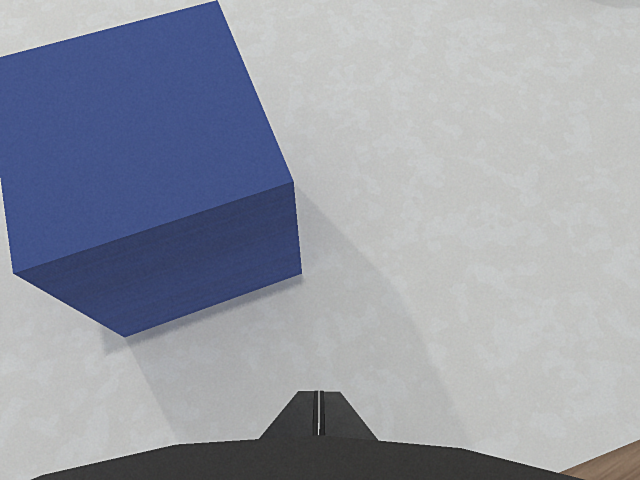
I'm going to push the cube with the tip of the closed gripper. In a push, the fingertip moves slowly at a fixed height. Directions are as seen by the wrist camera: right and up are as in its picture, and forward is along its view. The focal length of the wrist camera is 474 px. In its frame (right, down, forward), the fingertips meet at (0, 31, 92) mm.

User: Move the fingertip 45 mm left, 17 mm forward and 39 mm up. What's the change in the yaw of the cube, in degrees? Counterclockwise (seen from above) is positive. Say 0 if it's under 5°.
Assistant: -13
